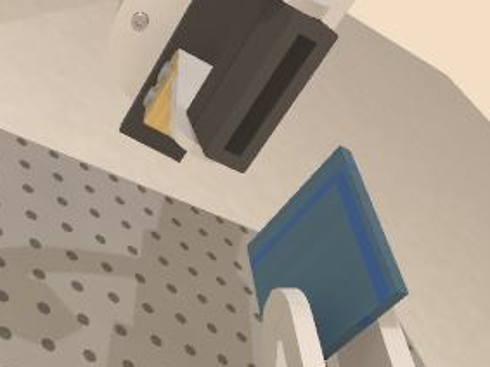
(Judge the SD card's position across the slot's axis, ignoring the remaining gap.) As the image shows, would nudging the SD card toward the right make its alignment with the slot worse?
No
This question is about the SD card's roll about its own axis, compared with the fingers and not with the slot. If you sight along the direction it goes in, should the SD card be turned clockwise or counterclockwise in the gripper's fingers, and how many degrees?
Counterclockwise, 25.7 degrees
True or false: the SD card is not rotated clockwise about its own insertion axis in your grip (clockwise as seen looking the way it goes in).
False
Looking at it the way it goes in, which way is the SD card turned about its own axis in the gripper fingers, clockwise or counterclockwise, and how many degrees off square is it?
25.7° clockwise
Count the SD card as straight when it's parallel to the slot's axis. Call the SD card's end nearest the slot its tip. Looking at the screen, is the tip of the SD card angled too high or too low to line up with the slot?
Too high
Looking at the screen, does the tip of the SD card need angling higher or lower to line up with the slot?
Lower
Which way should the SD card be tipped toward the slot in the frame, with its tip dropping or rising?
dropping
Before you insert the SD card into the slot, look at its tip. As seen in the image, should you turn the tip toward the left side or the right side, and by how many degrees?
The left side, 4.5 degrees
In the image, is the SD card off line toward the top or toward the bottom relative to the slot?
Toward the bottom
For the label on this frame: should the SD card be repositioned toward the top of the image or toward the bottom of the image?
Top
